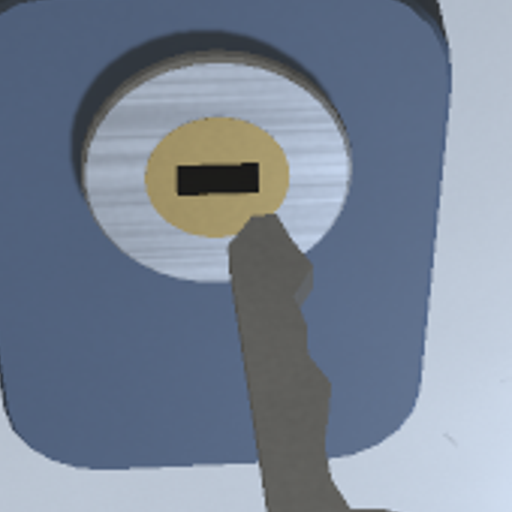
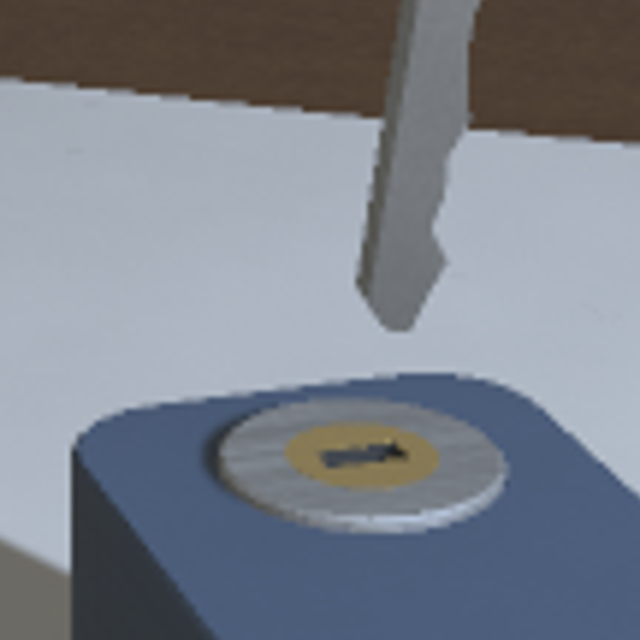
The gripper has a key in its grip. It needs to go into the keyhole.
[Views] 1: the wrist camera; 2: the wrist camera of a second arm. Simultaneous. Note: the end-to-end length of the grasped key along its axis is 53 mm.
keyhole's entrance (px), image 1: [217, 179]
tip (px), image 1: [264, 226]
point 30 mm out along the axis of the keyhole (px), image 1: [238, 422]
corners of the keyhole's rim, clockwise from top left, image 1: [175, 165], [258, 162], [258, 192], [177, 195]
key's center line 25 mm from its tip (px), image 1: [306, 467]
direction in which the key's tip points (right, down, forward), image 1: [-0.14, -0.86, 0.49]
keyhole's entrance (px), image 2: [362, 455]
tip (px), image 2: [393, 323]
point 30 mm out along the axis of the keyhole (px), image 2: [382, 100]
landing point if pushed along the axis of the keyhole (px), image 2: [386, 437]
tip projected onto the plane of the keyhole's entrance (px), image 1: [256, 151]
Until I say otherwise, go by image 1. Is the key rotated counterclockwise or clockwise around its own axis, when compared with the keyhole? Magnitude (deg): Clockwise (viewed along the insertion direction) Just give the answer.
counterclockwise, 1°
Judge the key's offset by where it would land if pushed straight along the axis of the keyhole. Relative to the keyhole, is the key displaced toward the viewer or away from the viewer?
Toward the viewer
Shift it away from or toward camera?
Away
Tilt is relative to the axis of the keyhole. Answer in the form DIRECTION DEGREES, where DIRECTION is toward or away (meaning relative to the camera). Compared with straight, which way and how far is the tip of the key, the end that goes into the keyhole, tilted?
toward 7
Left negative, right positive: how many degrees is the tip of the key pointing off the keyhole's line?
-3°
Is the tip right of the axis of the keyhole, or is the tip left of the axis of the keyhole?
right
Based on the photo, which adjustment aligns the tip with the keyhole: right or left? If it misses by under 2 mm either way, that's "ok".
left
